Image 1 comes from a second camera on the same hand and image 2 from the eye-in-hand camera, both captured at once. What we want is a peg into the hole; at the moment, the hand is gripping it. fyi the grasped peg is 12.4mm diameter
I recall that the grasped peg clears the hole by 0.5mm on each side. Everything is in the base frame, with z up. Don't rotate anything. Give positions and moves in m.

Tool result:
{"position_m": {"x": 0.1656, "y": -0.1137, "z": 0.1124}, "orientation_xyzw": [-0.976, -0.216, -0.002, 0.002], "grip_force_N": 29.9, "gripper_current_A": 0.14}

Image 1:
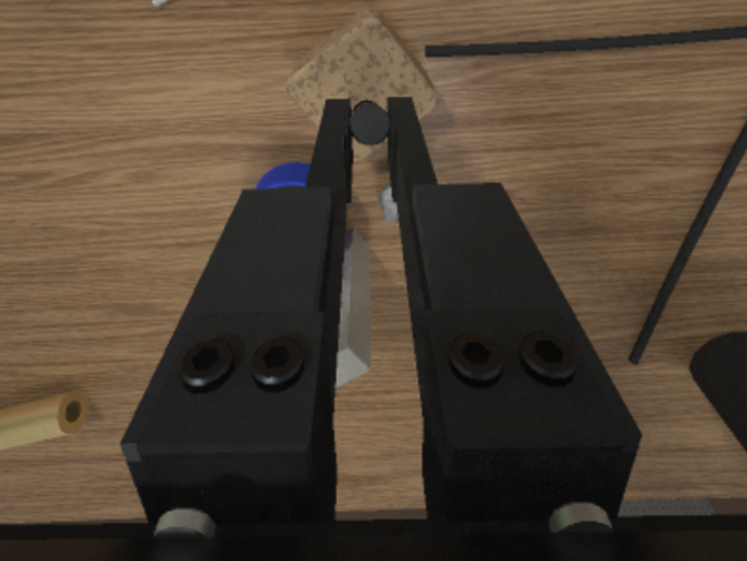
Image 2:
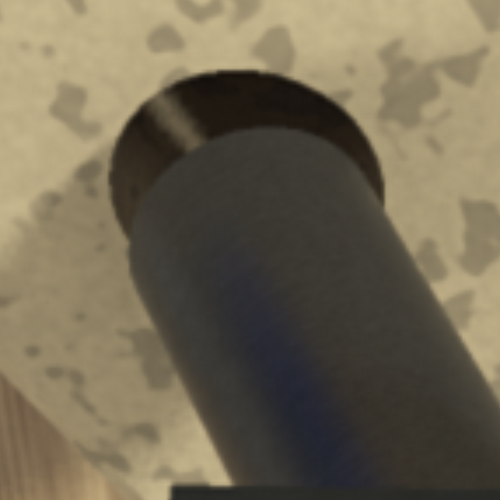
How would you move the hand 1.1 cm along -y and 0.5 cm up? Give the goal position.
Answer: {"x": 0.1656, "y": -0.1247, "z": 0.1174}
